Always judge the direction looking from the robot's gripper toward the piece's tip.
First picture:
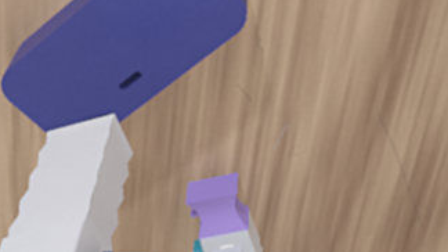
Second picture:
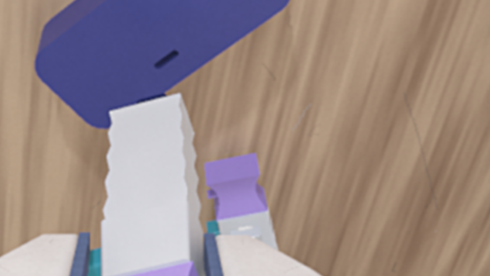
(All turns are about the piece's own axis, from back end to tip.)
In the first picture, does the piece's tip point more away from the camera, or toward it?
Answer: away
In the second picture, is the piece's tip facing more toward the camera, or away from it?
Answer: away
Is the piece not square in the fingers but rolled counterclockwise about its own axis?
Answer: yes
